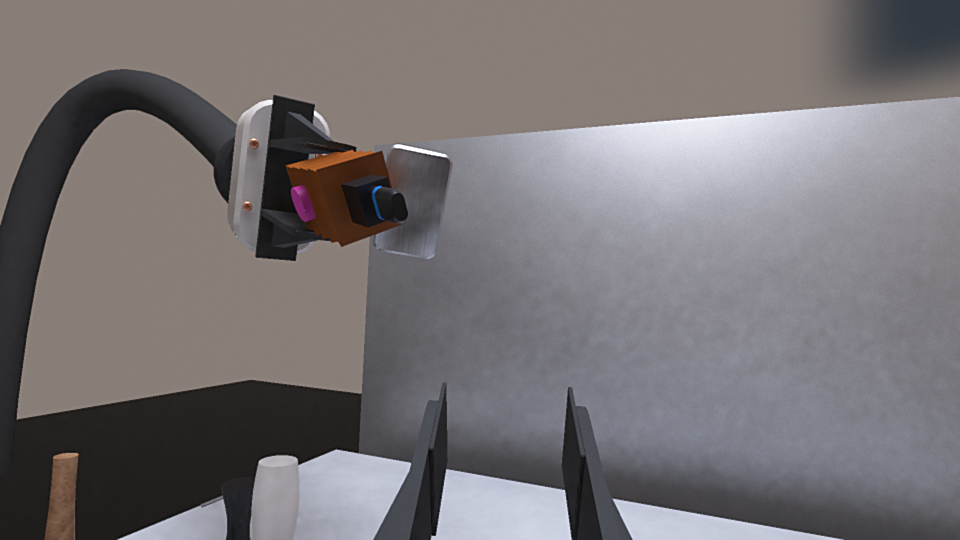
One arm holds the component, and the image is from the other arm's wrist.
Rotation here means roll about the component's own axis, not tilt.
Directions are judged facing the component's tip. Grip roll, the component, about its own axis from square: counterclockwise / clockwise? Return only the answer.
Counterclockwise

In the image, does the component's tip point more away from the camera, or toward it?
Toward

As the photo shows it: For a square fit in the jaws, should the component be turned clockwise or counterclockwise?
Clockwise

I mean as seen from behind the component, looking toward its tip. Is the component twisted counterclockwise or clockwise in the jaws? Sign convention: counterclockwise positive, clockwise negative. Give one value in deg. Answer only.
-25.4

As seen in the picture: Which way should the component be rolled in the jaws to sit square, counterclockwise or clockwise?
Clockwise
